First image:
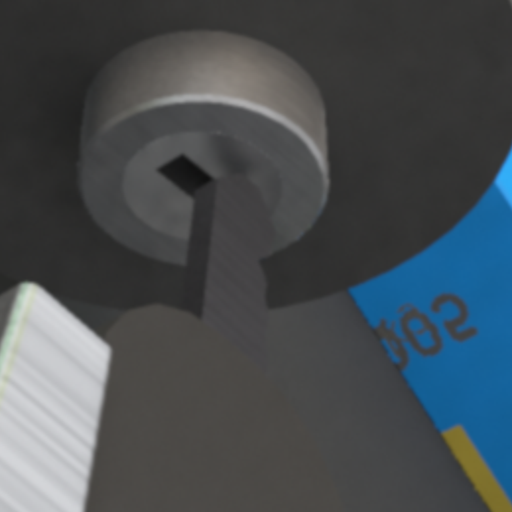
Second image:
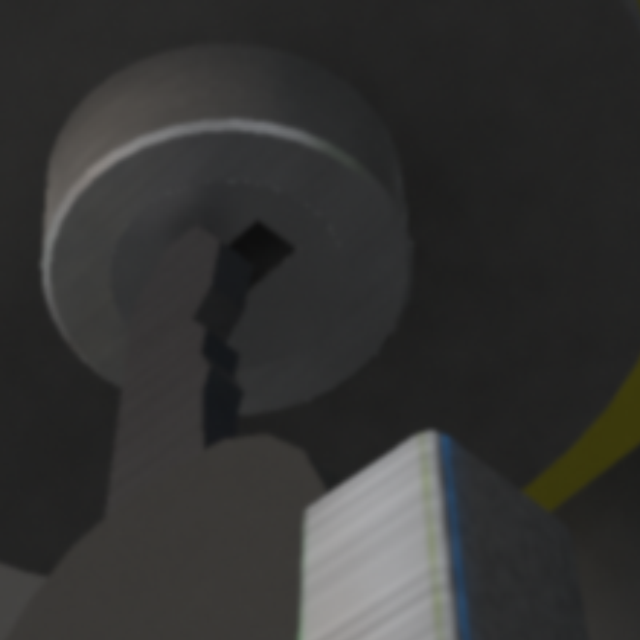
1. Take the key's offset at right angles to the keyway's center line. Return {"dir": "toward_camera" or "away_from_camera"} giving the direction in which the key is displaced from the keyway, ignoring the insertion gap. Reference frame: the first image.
{"dir": "toward_camera"}
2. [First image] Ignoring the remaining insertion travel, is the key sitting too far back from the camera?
No.
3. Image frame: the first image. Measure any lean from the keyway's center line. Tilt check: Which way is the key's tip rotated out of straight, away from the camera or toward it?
The tip is rotated 5° away from the camera.
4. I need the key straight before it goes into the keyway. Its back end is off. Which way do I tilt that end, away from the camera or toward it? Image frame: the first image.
Away from the camera.
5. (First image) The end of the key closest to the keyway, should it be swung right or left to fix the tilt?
It should be swung left.
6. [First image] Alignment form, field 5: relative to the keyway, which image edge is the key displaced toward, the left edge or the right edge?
Right edge
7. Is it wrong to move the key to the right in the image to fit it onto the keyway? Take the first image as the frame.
Yes
